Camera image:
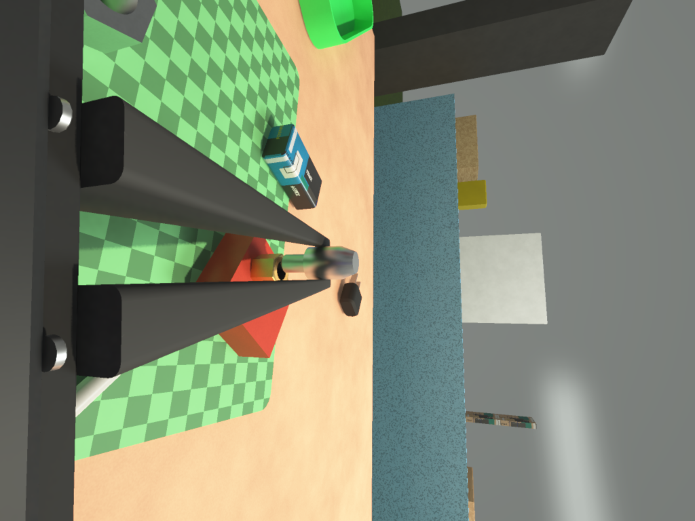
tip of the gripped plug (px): [283, 263]
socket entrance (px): [281, 270]
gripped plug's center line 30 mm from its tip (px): [341, 262]
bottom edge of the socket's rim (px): [281, 280]
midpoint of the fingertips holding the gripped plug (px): [327, 263]
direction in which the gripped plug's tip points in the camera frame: [-0.95, 0.02, 0.32]
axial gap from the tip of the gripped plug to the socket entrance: 2.2 mm
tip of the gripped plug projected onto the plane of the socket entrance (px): [279, 263]
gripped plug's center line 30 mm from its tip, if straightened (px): [341, 261]
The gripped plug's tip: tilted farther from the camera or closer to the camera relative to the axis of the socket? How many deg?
0°
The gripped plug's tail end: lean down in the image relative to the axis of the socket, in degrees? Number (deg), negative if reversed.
+1
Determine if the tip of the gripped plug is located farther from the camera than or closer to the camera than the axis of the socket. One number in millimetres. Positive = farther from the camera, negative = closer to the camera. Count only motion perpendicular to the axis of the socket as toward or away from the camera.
-1.4
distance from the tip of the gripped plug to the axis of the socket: 3.8 mm
